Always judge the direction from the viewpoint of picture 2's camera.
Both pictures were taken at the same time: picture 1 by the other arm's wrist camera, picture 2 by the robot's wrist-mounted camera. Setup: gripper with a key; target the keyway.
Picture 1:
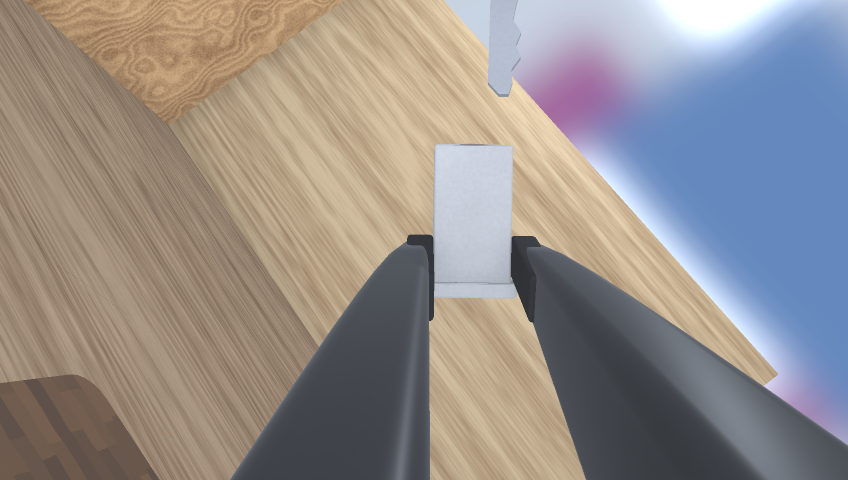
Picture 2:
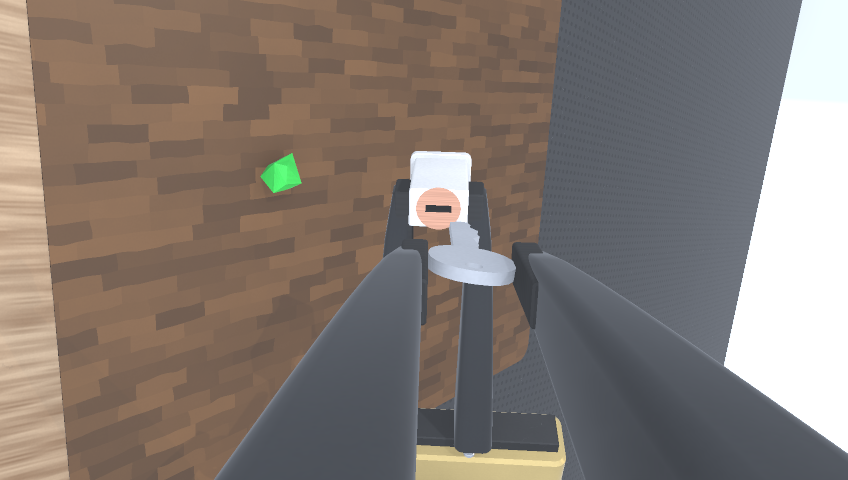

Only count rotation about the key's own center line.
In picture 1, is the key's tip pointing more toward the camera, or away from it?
Toward
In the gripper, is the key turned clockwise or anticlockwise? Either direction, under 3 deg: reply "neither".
Clockwise
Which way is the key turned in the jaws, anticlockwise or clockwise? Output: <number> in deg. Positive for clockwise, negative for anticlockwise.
7
